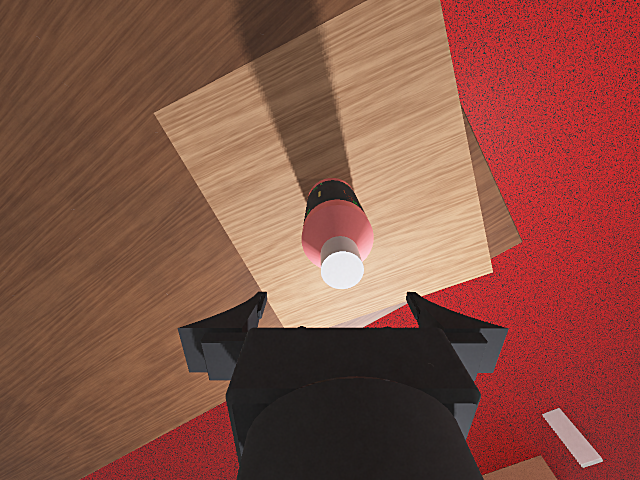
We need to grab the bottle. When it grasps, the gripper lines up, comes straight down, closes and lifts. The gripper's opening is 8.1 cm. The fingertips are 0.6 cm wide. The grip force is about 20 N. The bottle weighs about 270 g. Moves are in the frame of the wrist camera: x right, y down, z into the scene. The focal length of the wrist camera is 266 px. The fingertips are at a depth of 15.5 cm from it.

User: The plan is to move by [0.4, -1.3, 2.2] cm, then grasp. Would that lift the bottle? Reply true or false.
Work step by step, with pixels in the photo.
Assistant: Open fingertips: [280, 269] and [401, 269]
Their height above the table: 16.5 cm
Way in: clear.
The fingers overlap it by 0.5 cm from their tips.
Width at the pads: 2.7 cm
Once gripped, the pads press on it head-on.
Weight: about 270 g
Center of mass: [334, 220], 0.1 cm horizontally from the middle of where it's gripped
The pads can hold that.
Answer: true

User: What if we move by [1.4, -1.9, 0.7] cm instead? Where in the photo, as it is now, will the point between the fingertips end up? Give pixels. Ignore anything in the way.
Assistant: [358, 261]

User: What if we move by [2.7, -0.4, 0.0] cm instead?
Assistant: [382, 287]

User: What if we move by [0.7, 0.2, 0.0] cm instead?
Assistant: [348, 297]

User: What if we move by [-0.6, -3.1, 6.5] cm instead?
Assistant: [324, 241]
